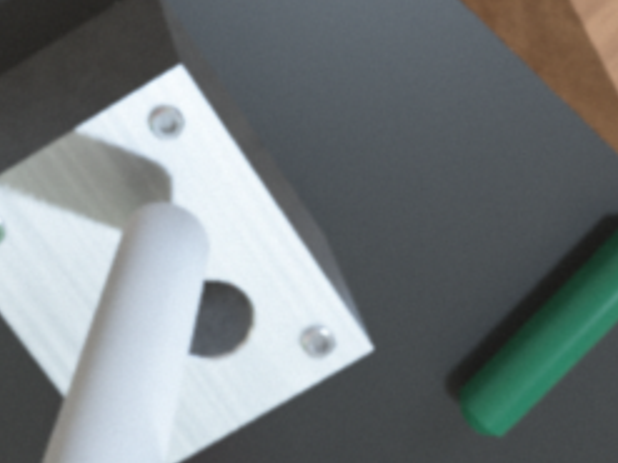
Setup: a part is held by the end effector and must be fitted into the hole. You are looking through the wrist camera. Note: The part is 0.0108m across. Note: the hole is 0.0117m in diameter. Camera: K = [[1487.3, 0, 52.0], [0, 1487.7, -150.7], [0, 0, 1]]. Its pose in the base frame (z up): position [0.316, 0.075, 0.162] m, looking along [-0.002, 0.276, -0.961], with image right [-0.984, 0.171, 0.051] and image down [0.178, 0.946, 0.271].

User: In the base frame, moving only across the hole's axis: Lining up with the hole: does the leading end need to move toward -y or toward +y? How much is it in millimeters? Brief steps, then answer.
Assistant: Move to the right ≈ 3.0 mm, along [-1.00, -0.07, 0.00]
Move away from the viewer ≈ 18.1 mm, along [-0.07, 1.00, 0.00]
y: 3.0 × -0.07 + 18.1 × 1.0 = 17.9 mm
Answer: +y, 17.9 mm

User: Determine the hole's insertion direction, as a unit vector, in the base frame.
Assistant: [0.00, 0.00, -1.00]

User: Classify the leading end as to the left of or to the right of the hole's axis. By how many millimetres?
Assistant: Left, 3.0 mm

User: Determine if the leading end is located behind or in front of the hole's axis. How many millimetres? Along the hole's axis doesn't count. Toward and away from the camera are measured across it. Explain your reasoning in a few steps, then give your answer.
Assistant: Leading end at [165, 243], hole at [209, 320]
Gap along the axis ≈ 8.9 mm
Pushed straight in, it lands at [156, 206]
Its miss has a component of 123.4 px toward the viewer
Scale that way ≈ 6.82 px/mm
Offset = 123.4 / 6.82 = 18.1 mm
Answer: In front, 18.1 mm

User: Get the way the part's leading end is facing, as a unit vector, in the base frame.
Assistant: [-0.24, 0.10, -0.97]

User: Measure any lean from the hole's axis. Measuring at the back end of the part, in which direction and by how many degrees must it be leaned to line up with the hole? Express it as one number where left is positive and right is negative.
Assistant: -13°

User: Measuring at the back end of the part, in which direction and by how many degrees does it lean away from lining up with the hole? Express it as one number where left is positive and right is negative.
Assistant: +13°

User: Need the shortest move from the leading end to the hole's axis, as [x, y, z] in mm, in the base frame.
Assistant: [-4.3, 17.8, 0.0]

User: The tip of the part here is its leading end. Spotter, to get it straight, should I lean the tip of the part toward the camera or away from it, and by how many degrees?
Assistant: Toward the camera, 7°

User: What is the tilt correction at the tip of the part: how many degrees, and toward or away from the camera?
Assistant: 7° toward the camera

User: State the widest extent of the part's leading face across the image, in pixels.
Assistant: 90 px

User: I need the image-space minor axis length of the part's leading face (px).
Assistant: 80 px

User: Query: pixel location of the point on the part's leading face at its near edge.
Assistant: [156, 202]

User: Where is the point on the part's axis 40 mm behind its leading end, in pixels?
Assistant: [111, 435]

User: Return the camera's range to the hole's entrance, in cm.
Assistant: 20.5 cm

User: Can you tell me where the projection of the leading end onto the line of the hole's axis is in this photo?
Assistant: [220, 361]
